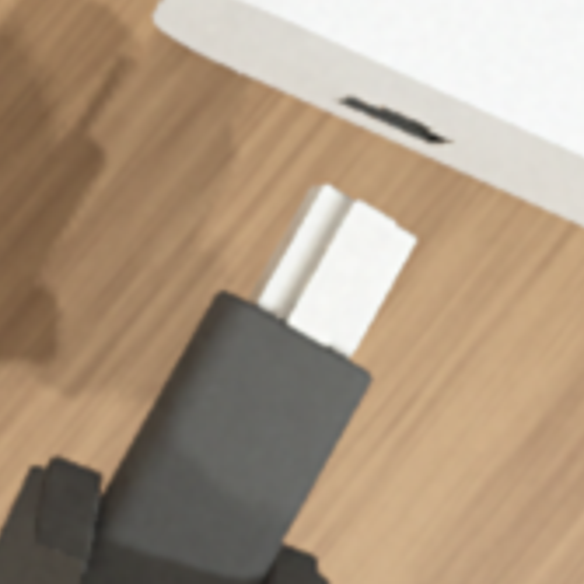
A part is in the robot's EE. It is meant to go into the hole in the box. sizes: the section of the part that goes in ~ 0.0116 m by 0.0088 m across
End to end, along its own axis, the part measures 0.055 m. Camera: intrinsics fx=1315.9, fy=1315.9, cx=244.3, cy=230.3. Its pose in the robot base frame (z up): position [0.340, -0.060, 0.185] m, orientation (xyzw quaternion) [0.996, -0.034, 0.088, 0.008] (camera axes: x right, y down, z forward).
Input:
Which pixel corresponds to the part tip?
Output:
(363, 211)
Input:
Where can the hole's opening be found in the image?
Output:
(393, 120)
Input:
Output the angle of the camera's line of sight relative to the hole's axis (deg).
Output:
80°
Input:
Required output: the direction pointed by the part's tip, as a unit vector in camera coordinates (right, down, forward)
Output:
[0.49, -0.87, 0.08]
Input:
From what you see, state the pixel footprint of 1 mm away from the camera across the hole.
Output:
1.6
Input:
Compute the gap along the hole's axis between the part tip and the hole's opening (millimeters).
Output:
11 mm
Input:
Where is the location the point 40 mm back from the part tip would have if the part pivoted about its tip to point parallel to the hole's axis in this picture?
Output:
(223, 553)
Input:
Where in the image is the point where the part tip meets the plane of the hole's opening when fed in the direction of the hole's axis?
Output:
(401, 118)
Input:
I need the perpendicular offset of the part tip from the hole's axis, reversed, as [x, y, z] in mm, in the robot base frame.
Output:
[0.0, 0.0, -3.0]
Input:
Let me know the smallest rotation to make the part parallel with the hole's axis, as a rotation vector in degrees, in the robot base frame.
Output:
[0, 0, 7]
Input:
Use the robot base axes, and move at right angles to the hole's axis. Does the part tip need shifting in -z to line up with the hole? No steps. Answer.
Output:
yes
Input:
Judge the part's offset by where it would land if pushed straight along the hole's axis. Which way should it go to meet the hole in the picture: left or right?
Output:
Left
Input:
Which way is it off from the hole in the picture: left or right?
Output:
Right
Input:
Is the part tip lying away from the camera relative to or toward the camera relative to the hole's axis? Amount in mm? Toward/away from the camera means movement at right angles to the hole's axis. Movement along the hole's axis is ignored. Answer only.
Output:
toward, 3 mm
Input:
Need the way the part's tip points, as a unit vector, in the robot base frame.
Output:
[0.56, 0.83, 0.00]
